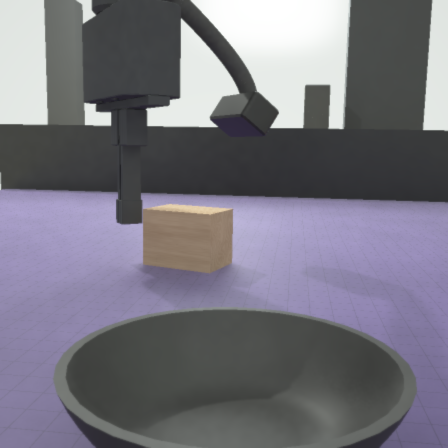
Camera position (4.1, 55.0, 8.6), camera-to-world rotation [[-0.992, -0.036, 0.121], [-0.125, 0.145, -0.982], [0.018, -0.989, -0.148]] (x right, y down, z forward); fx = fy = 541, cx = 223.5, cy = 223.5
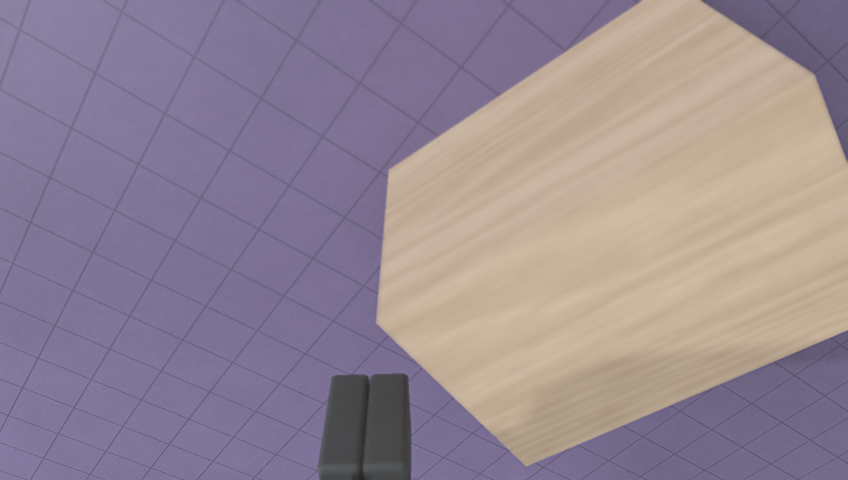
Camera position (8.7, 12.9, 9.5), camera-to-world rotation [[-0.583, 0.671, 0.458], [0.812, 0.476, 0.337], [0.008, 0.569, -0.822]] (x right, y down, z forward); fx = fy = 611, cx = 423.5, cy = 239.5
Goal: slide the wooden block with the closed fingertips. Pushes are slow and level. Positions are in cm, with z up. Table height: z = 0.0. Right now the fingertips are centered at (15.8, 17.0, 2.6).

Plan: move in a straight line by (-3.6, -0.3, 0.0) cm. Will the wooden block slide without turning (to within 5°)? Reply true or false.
false

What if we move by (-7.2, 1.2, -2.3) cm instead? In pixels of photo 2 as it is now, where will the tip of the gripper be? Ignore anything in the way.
(702, 57)

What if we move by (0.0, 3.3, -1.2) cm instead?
(513, 421)

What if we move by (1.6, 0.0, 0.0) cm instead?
(323, 455)

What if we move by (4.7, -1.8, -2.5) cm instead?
(198, 403)
